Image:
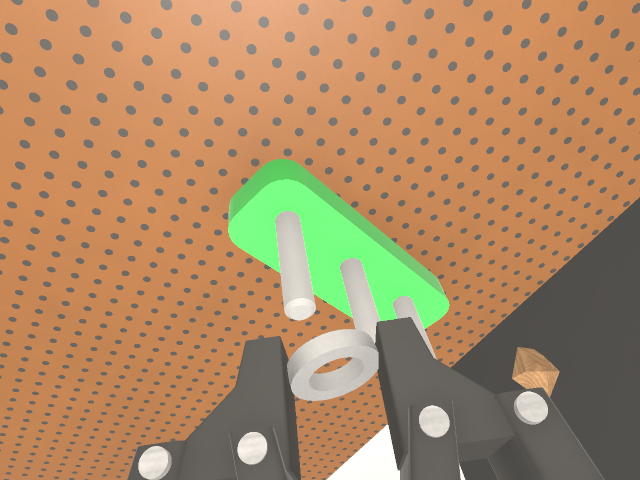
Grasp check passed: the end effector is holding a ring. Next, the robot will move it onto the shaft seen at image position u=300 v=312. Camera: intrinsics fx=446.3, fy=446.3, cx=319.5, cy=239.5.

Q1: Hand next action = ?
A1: Tilt the ring's back end 9 deg left and 5 deg closer to the camera, pivoting on its leading end. Shift the ring 5.3 mm left and 25.9 mm farther from the camera. Then slide it straight on.
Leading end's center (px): (330, 357)
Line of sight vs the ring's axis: 60 deg
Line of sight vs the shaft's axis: 48 deg
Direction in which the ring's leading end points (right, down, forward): [-0.30, -0.66, 0.69]
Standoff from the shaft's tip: 35.9 mm
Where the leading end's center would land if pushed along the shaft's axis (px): (308, 243)
